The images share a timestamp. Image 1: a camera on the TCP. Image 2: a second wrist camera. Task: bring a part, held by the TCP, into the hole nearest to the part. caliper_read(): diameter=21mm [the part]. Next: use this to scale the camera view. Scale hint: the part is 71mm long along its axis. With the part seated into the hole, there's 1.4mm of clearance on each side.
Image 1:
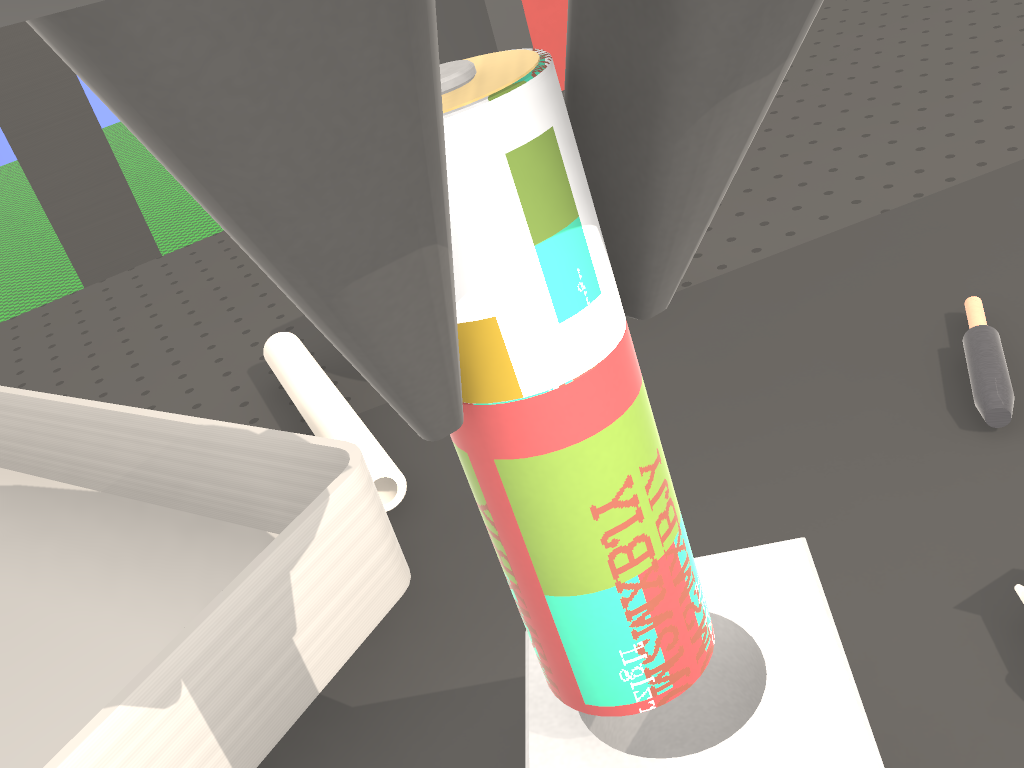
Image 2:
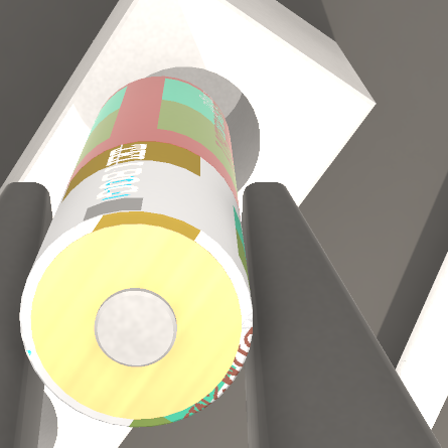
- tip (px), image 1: [628, 650]
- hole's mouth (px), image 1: [668, 678]
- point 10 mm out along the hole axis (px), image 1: [653, 619]
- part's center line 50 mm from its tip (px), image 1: [504, 283]
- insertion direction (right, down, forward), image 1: [0.25, 0.83, 0.50]
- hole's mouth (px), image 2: [184, 142]
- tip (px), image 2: [160, 145]
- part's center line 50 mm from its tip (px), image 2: [146, 252]
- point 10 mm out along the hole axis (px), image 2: [184, 161]
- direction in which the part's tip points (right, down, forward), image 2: [0.01, -0.34, 0.94]
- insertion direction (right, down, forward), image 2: [0.00, -0.39, 0.92]
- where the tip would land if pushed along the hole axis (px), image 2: [161, 133]
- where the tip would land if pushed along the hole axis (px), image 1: [639, 688]
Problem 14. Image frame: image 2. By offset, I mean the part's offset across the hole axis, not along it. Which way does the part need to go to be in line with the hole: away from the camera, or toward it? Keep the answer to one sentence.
It needs to go away from the camera.
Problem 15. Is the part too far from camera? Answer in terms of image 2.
No
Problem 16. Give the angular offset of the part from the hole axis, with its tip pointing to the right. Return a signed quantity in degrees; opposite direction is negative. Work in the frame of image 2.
1
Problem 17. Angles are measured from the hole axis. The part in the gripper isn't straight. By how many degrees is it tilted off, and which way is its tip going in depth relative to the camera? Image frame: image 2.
3°, tip away from the camera
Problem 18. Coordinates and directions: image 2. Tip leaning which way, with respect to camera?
Away from the camera.
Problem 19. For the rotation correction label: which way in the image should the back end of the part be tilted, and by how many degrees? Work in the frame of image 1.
Right, 2°
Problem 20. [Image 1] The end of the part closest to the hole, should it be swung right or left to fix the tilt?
It should be swung left.
